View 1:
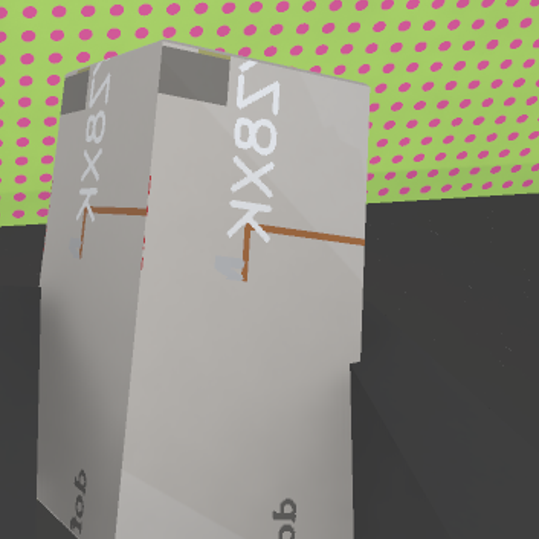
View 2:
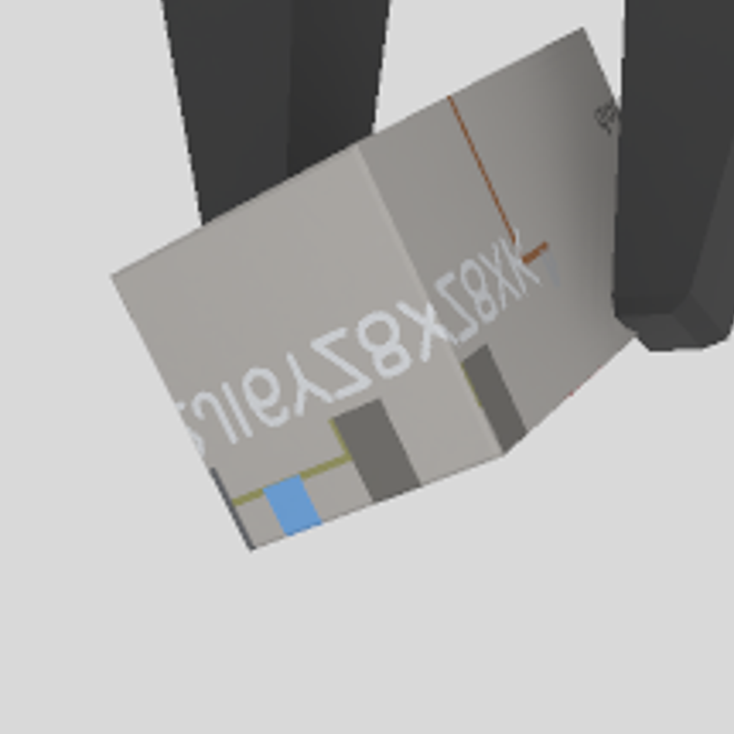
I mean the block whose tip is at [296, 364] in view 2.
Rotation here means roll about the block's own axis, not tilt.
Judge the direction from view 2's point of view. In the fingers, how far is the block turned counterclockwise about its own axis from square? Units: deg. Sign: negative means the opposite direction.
20
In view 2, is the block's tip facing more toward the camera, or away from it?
Toward
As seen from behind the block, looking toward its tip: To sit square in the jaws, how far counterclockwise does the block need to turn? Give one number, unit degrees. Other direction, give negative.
20
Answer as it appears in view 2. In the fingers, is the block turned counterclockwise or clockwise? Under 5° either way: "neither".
Counterclockwise
